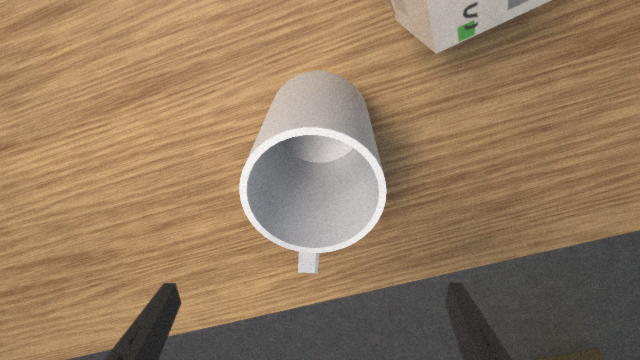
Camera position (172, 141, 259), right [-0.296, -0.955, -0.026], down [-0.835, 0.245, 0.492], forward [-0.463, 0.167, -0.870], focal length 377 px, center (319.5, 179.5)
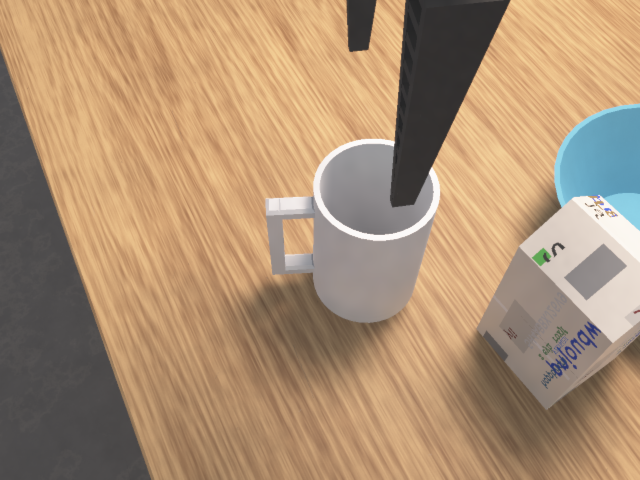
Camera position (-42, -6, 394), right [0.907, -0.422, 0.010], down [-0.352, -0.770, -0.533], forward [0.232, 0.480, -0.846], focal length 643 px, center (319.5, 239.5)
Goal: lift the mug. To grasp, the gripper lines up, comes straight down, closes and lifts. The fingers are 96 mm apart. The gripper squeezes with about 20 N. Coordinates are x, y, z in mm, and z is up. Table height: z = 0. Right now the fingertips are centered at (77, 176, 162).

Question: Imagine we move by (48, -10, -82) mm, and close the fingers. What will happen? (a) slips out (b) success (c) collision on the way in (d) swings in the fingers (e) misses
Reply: e

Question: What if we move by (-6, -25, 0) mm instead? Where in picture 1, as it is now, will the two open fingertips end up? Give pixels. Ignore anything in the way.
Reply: (249, 292) and (522, 292)

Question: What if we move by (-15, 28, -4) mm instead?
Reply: (137, 326) and (377, 327)

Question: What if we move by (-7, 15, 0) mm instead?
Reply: (151, 313) and (408, 314)

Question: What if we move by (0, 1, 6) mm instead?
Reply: (169, 306) and (447, 307)

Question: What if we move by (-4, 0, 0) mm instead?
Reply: (184, 301) and (448, 301)

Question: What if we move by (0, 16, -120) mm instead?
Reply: (222, 157) and (371, 155)

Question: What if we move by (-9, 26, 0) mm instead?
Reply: (129, 322) and (380, 322)
